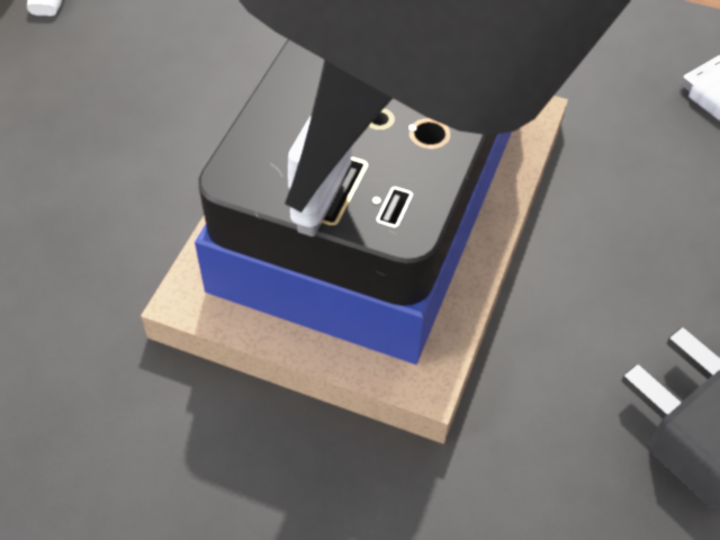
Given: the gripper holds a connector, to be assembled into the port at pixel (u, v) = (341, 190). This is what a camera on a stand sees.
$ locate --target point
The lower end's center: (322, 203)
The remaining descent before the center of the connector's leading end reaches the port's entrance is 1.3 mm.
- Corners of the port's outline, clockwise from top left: (348, 158), (365, 163), (334, 223), (316, 218)
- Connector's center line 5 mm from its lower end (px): (321, 192)
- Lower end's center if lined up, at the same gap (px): (341, 187)

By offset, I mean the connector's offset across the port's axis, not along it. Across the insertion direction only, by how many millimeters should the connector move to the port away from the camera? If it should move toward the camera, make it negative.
+5.9 mm

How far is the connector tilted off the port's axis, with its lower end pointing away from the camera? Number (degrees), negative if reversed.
0
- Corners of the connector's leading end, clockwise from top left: (330, 171), (346, 176), (313, 237), (296, 232)
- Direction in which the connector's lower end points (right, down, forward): [-0.02, 0.58, 0.81]
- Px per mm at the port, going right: 3.5
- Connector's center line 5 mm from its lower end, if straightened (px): (321, 192)
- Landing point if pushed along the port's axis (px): (322, 206)
